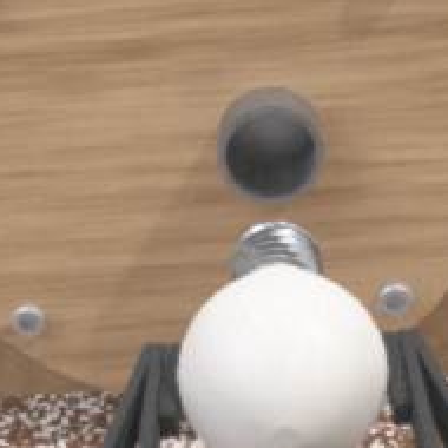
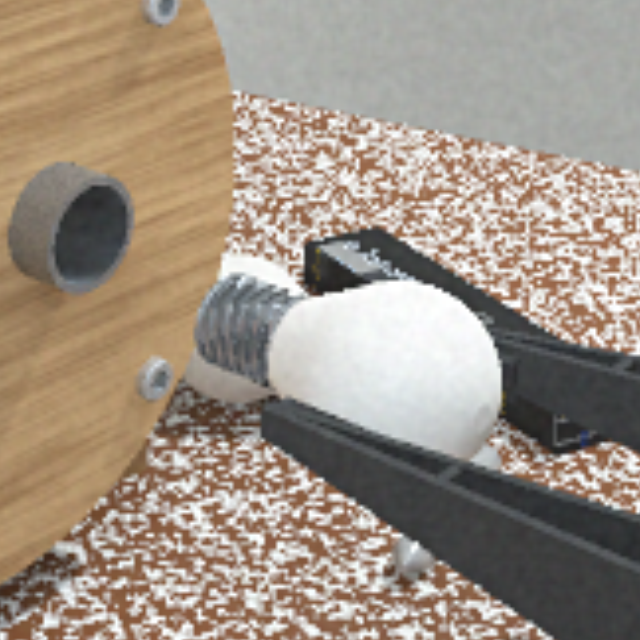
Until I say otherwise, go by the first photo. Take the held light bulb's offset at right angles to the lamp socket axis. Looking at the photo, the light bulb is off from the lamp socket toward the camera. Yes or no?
No
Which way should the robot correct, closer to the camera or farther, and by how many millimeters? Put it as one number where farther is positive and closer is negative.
-4.7 mm
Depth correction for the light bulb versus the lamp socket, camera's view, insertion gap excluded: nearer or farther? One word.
nearer
